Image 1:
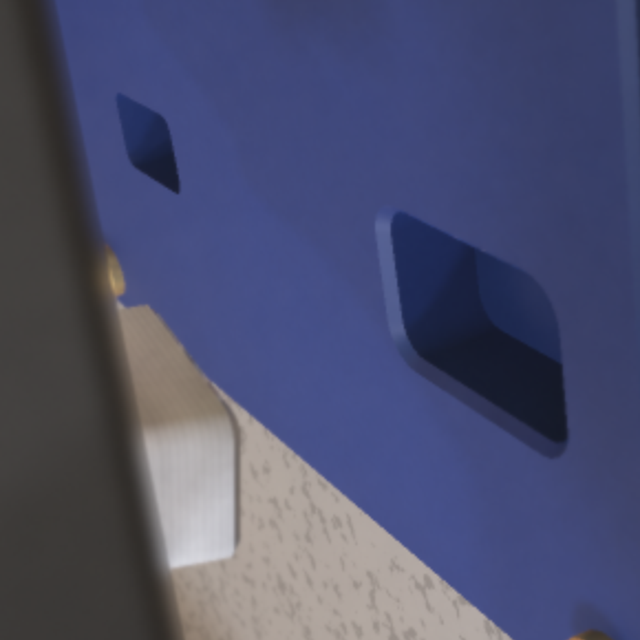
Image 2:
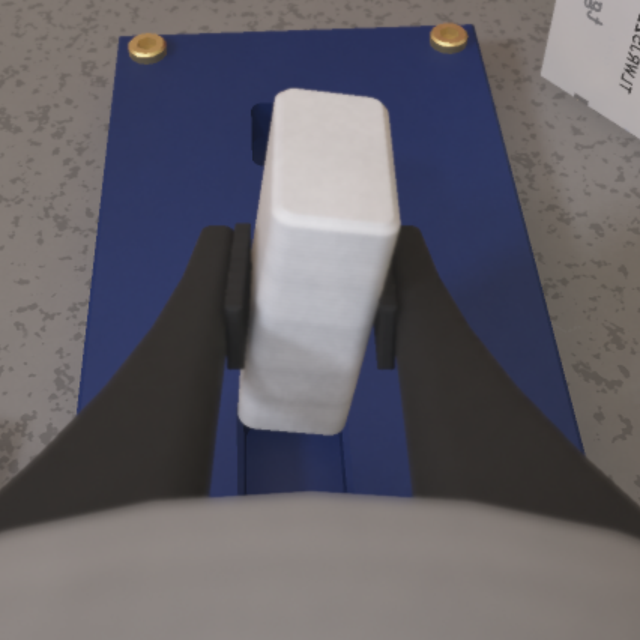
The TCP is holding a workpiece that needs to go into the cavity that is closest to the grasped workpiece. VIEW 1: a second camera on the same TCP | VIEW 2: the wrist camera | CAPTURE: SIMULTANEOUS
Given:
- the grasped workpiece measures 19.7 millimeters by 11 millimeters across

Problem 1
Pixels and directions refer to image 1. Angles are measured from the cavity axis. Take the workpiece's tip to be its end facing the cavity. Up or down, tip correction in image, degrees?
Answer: Up 11°
